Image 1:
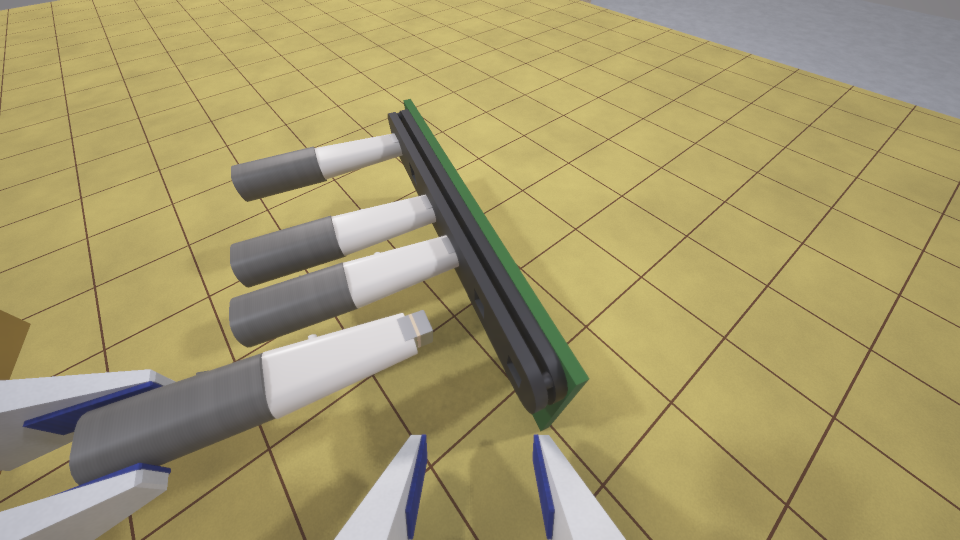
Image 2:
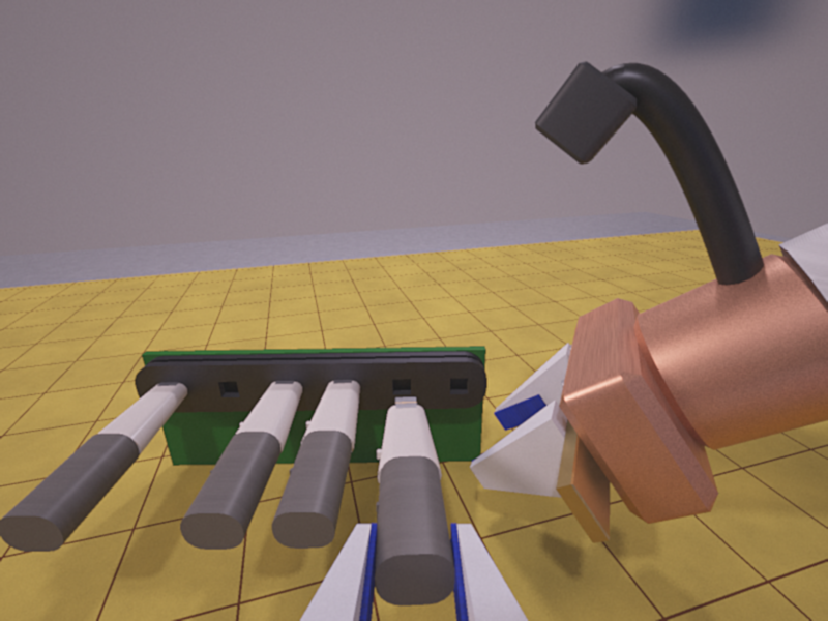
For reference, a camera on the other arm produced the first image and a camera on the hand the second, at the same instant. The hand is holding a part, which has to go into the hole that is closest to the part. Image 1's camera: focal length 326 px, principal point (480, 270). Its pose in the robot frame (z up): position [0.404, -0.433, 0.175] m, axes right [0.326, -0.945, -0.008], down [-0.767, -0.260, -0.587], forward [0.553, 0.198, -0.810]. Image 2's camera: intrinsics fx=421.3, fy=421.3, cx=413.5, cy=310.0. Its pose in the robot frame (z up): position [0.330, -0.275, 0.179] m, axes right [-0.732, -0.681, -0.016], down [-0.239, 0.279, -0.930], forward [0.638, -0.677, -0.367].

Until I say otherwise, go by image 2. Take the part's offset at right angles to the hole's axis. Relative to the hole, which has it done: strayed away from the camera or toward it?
toward

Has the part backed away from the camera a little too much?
No

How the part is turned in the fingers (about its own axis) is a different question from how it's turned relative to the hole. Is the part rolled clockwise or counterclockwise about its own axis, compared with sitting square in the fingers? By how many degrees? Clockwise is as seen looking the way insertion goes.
0.2 degrees counterclockwise

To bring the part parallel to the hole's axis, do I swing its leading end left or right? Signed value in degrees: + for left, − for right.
-2.2

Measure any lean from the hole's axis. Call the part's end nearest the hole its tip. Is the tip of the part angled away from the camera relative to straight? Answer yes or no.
yes

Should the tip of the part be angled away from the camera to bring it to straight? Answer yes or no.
no

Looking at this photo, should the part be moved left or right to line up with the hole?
It should be moved left.

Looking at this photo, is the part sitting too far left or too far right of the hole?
It's sitting too far right.

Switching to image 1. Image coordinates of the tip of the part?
(428, 325)

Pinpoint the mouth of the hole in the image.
(479, 303)

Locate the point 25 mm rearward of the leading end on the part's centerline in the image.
(360, 351)

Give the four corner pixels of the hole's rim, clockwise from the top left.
(474, 287), (484, 307), (484, 319), (474, 300)

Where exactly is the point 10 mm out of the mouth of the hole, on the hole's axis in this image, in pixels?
(456, 312)

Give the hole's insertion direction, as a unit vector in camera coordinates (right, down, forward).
[0.91, -0.33, 0.23]

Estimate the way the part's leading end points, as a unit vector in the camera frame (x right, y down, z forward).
[0.89, -0.29, 0.36]

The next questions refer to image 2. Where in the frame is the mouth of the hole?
(401, 387)

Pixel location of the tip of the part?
(405, 406)

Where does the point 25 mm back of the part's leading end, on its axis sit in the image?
(407, 434)

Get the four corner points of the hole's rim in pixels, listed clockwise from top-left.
(392, 379), (410, 378), (411, 394), (392, 395)

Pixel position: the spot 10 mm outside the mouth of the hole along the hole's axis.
(401, 397)

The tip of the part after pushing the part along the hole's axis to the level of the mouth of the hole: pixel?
(406, 381)

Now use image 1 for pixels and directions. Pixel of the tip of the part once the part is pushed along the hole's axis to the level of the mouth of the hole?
(481, 305)
